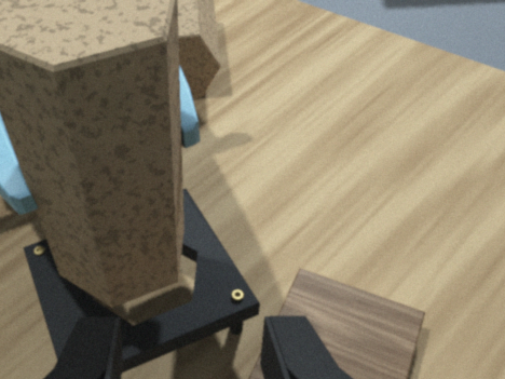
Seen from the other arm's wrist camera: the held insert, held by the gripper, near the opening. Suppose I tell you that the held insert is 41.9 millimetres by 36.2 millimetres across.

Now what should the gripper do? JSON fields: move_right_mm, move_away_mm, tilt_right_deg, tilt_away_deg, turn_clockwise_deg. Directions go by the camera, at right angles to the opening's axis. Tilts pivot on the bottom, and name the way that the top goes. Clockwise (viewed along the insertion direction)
{"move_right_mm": 4.7, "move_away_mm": 4.6, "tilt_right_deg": -3, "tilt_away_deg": 0, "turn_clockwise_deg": 1}

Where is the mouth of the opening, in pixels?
[143, 272]

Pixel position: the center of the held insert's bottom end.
[124, 252]

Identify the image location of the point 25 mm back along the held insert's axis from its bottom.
[113, 196]

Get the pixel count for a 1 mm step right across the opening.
2.8

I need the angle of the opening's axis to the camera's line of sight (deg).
36

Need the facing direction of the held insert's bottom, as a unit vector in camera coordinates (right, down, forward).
[0.04, 0.61, 0.79]

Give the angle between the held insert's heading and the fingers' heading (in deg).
90

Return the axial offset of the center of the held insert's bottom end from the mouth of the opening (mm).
18.9

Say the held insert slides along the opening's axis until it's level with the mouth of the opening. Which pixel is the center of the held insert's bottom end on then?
[132, 286]

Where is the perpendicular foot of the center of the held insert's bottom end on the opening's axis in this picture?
[136, 238]

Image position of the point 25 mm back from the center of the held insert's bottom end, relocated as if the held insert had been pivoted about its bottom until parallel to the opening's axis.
[109, 197]

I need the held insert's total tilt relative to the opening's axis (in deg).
3
